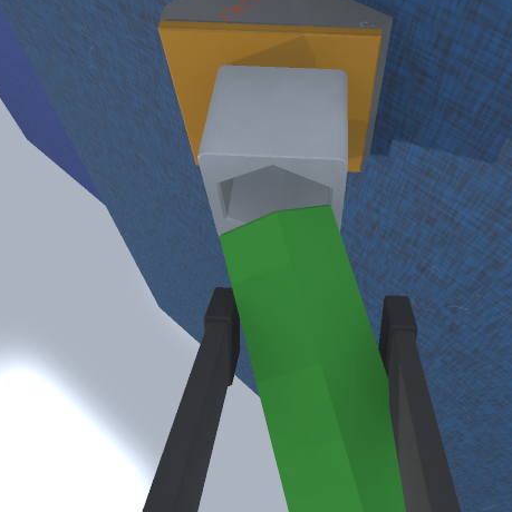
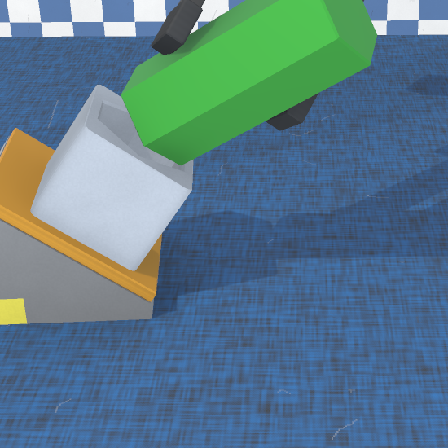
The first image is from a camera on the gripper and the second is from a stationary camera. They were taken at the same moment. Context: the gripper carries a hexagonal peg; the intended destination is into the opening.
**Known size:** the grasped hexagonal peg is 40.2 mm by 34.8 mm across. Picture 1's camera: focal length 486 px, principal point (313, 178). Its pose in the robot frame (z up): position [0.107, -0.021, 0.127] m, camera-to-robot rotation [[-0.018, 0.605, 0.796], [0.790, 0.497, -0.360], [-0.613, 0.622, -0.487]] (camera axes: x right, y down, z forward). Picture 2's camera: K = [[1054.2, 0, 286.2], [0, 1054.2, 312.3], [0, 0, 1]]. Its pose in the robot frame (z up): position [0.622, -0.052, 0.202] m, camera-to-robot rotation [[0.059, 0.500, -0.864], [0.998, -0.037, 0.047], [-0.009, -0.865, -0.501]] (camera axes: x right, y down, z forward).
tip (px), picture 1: (275, 226)
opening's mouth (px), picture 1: (275, 204)
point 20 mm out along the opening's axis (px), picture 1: (270, 258)
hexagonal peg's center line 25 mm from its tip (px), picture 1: (297, 302)
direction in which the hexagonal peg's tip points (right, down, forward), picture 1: [-0.29, -0.91, 0.29]
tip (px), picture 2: (157, 117)
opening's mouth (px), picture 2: (143, 135)
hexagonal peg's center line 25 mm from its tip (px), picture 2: (208, 88)
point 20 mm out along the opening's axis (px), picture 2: (171, 92)
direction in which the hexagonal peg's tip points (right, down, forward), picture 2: [-0.80, 0.33, 0.50]
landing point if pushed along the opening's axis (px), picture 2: (145, 135)
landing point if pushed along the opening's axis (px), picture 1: (277, 203)
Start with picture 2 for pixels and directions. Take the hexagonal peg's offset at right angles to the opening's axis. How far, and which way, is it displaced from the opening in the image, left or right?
0.6 mm right
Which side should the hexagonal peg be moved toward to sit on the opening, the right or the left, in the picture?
left
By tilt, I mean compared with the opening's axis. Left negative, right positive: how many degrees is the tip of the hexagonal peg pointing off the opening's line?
-22°
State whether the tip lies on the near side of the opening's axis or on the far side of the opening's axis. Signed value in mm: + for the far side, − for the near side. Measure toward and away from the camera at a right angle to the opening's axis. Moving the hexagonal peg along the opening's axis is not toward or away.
+0.8
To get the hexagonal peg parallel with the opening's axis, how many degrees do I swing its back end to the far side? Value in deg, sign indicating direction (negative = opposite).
+17
